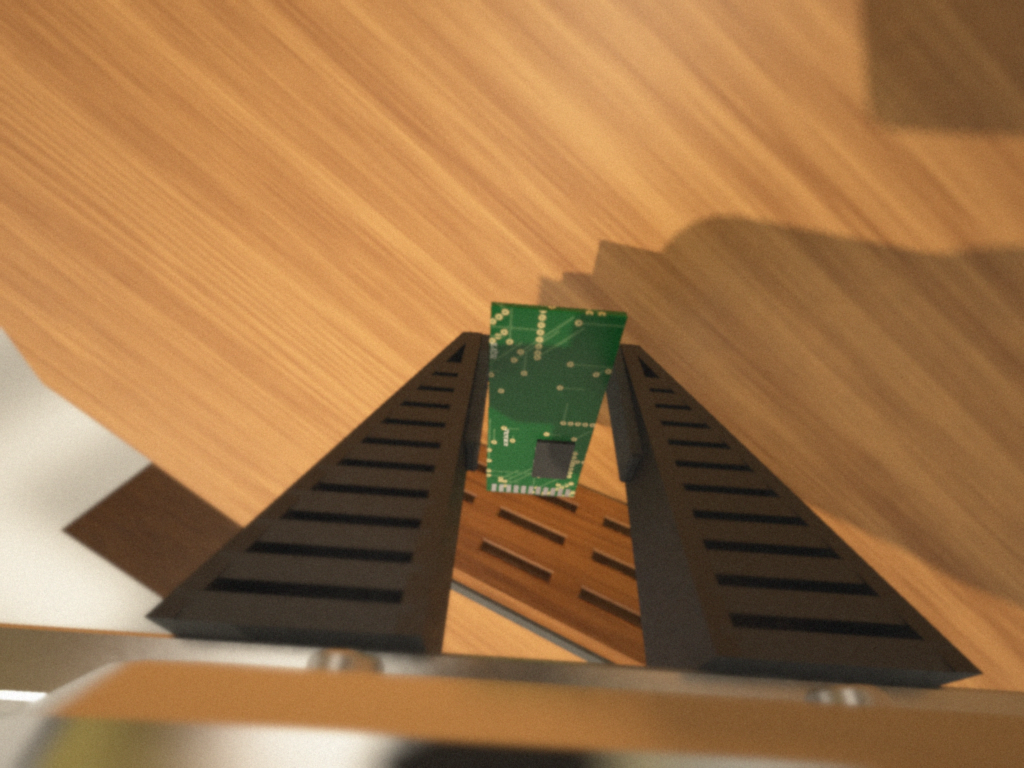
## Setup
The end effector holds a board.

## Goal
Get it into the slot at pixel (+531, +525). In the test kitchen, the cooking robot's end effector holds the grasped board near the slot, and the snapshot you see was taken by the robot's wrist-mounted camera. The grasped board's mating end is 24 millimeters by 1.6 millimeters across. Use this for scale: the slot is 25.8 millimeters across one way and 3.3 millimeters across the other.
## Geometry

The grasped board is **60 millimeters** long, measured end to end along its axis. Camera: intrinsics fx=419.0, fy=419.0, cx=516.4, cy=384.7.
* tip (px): [530, 491]
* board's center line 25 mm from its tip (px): [539, 435]
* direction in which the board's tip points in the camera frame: [-0.06, 0.71, 0.70]
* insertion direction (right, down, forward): [-0.06, 0.71, 0.70]
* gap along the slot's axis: 40 mm
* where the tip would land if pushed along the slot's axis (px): [520, 553]
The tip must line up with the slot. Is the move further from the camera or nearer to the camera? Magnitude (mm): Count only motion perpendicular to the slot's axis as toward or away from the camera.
11 mm further
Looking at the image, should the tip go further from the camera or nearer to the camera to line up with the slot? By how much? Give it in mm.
11 mm further
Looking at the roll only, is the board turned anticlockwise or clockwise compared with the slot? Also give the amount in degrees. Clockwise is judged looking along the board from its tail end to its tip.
22° anticlockwise
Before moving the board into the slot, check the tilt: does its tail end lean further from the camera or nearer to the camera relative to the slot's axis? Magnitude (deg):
0°
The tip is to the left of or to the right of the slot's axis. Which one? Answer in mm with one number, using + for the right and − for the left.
-2
